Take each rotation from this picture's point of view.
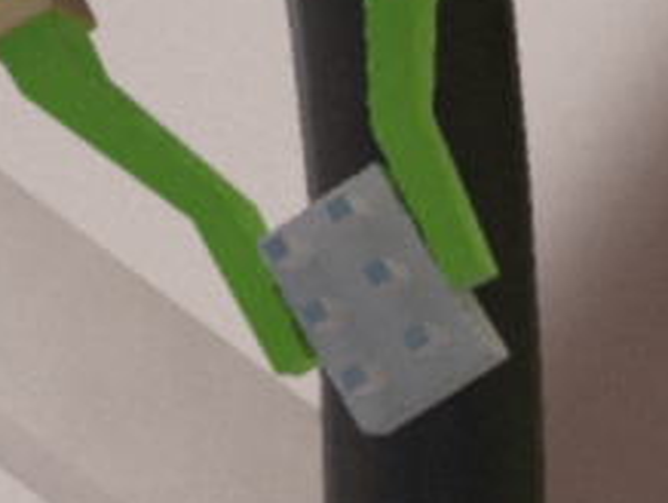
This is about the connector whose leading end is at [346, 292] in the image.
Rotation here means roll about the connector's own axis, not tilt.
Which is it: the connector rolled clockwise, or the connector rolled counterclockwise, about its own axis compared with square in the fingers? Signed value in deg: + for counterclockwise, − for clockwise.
+5
